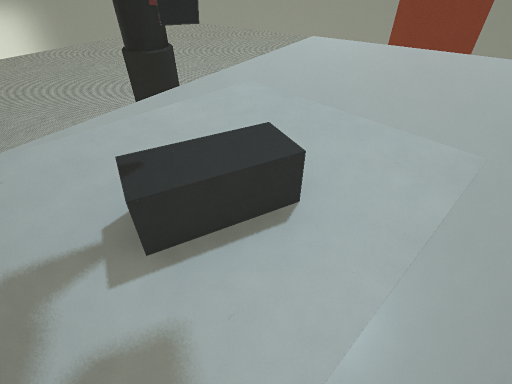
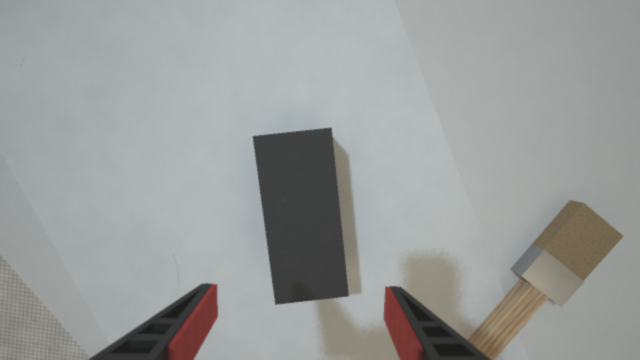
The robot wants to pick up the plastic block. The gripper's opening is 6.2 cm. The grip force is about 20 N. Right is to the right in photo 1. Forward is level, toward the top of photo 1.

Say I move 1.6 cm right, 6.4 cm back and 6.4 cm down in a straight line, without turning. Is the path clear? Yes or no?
Yes
